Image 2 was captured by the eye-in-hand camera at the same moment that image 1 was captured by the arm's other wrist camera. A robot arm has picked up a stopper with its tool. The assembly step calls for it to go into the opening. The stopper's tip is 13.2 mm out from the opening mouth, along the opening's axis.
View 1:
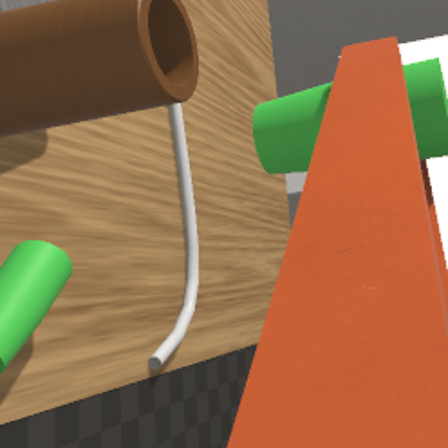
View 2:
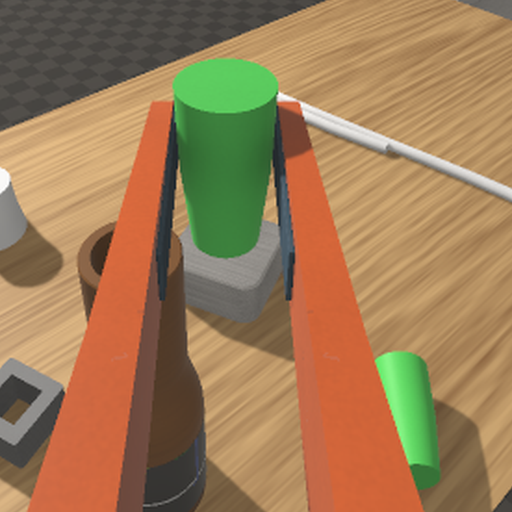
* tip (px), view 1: (265, 139)
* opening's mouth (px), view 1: (172, 40)
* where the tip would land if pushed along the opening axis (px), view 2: (225, 276)
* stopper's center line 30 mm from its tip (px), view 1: (408, 113)
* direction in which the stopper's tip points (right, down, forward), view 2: [0.00, 0.83, 0.55]
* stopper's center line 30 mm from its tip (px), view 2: (225, 119)
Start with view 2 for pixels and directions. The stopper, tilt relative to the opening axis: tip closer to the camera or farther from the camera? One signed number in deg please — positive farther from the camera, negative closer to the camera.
0.0
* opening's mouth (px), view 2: (130, 253)
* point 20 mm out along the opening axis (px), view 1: (267, 20)
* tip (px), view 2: (225, 233)
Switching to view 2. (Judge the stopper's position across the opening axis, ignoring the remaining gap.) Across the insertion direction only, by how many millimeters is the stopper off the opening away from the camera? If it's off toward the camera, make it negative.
-9.5 mm
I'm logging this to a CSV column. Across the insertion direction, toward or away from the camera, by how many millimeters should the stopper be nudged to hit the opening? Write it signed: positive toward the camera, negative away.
-9.5
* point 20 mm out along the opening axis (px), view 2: (123, 187)
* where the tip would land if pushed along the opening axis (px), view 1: (205, 150)
